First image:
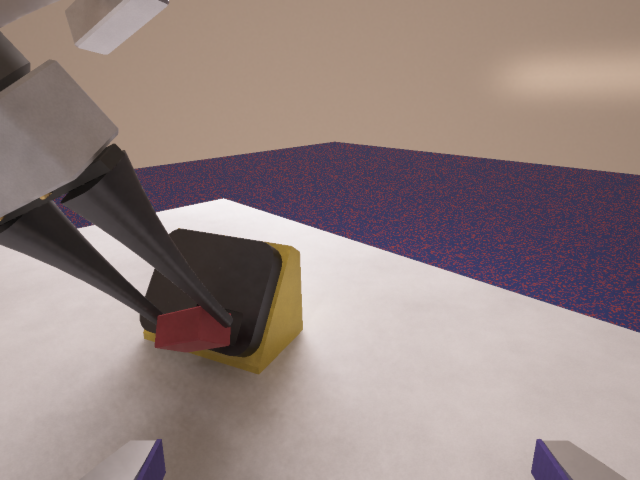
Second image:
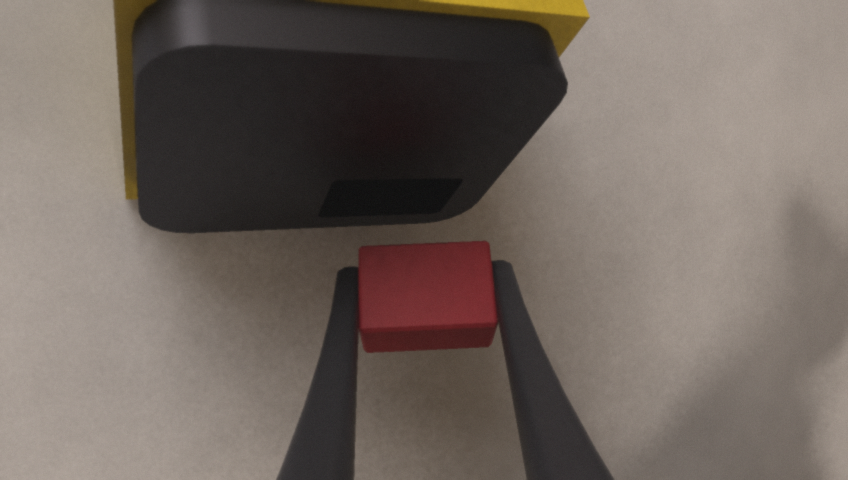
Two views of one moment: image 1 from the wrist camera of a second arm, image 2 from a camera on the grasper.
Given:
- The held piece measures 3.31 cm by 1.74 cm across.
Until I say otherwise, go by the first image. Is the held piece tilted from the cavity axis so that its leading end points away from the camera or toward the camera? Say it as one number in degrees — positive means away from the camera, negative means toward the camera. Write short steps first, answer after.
Leading end at (208, 333)
20 mm back along its center line: (181, 327)
If it were straight, that would be at (185, 329)
The difference has a component of 5.3 px away from the camera
At about 1.54 px/mm, that's 5.3 / 1.54 = 3.4 mm
Its back end leans asin(3.4 / 20) = 10° that way, so its leading end points toward the camera
Answer: -10
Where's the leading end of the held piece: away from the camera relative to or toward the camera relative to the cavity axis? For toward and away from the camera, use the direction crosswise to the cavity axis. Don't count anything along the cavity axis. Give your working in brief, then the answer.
The first image: leading end at (208, 333), cavity at (215, 323)
The second image: leading end at (423, 256), cavity at (390, 198)
Let g be the gap along the axis, d the offset away from the first image's camera, and s the offset downward in the first image
s ≈ 6.4 mm
In the first image it looks 2.0 mm out along the axis: 0.59 g + 0.81 d - 0.02 s = 2.0
In the second image it looks 16.8 mm out along the axis: 0.89 g - 0.15 d + 0.42 s = 16.8
Solving: g = 14.5 mm, d = -7.9 mm
Answer: Toward
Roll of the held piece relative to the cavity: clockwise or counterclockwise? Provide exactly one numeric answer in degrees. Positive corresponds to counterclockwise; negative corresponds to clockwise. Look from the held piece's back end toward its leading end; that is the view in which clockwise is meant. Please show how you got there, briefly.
Across its leading end, its midline runs from (208, 348) to (209, 319)
Matched to the cavity, that would run from (204, 347) to (213, 319)
So it's rolled about 19° counterclockwise
Answer: 19
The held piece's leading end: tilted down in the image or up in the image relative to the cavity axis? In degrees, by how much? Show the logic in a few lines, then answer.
Leading end at (208, 333)
20 mm back along its center line: (181, 327)
If it were straight, that would be at (185, 329)
The difference has a component of 0.5 px up in the image
At about 2.0 px/mm, that's 0.5 / 2.0 = 0.2 mm
Its back end leans asin(0.2 / 20) = 1° that way, so its leading end points down in the image
Answer: Down, 1°
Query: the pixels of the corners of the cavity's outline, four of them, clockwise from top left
(197, 301), (244, 313), (234, 346), (187, 332)
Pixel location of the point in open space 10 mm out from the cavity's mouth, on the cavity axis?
(205, 321)
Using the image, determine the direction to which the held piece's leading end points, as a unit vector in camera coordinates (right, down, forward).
[0.52, 0.32, 0.79]
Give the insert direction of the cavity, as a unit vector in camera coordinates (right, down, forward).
[0.37, 0.30, 0.88]
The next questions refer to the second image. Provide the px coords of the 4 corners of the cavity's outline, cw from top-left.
(333, 180), (465, 178), (438, 213), (316, 217)
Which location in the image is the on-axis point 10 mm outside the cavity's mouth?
(398, 232)
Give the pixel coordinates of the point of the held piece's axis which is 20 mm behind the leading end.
(427, 329)
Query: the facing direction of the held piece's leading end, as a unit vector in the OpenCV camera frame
[-0.05, -0.89, 0.45]
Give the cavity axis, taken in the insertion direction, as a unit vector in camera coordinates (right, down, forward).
[-0.21, -0.90, 0.38]
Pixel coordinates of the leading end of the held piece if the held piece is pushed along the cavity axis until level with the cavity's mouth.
(412, 208)
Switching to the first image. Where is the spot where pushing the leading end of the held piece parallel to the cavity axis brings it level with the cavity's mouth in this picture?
(223, 336)
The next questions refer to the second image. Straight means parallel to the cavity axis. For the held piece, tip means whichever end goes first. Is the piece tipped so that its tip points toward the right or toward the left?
Its tip points toward the right.
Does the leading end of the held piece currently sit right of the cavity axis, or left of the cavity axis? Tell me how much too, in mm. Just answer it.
Right, 5.0 mm
